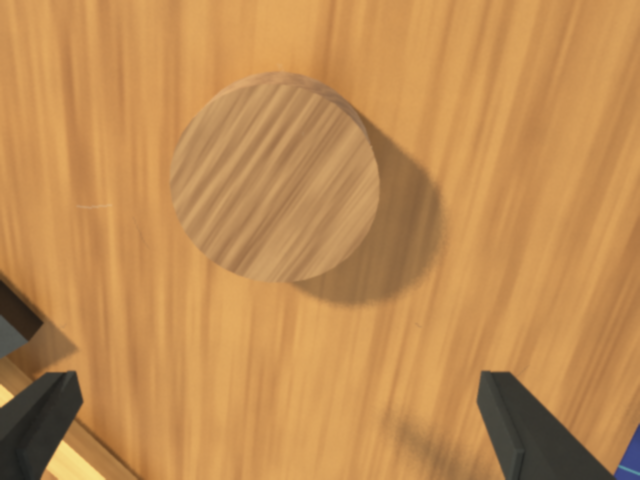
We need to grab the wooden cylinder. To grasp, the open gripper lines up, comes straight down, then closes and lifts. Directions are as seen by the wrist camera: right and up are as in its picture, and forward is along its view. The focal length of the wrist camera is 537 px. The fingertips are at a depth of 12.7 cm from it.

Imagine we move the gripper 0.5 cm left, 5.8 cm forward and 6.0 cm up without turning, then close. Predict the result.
It's held firmly, and lifts cleanly.
